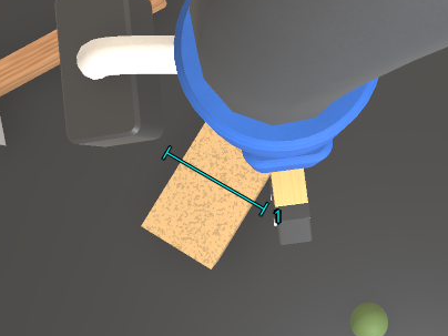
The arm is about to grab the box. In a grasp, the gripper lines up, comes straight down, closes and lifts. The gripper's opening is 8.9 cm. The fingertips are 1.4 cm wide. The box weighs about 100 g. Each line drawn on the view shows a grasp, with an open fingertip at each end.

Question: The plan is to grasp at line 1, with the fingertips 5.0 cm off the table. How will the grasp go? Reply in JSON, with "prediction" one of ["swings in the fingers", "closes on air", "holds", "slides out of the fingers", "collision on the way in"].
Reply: {"prediction": "holds"}
